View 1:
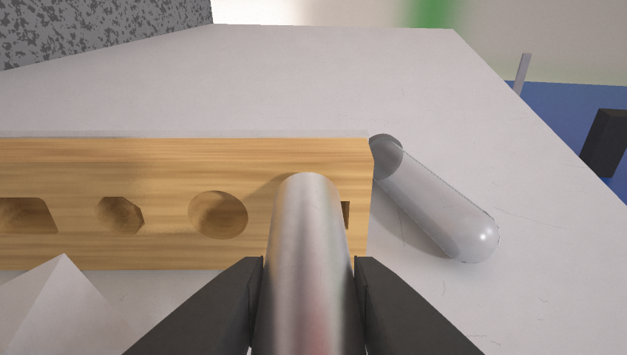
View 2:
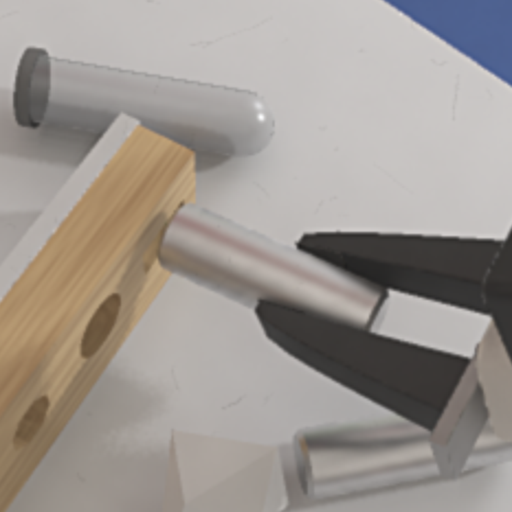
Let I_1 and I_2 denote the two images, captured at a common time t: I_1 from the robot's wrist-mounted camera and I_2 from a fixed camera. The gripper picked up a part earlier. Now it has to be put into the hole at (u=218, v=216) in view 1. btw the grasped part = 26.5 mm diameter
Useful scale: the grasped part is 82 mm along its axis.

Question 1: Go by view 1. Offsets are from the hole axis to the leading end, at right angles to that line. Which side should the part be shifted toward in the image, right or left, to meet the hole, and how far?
Left, 34.9 mm
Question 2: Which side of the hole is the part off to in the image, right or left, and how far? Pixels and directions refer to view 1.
Right, 34.9 mm
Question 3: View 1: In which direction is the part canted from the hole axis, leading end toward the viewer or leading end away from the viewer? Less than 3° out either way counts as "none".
none
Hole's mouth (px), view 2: [100, 326]
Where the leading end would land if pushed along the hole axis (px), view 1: [307, 190]
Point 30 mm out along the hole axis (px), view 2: [171, 363]
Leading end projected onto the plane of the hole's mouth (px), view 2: [156, 225]
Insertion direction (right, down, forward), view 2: [-0.88, -0.45, 0.17]
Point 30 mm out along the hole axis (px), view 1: [198, 263]
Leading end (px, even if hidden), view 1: [307, 198]
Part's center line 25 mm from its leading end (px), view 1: [307, 236]
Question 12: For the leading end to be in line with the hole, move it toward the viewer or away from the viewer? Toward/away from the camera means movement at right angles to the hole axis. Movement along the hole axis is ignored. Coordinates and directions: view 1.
Away
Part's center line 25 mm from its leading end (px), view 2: [233, 260]
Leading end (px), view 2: [172, 233]
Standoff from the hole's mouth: 6.8 mm
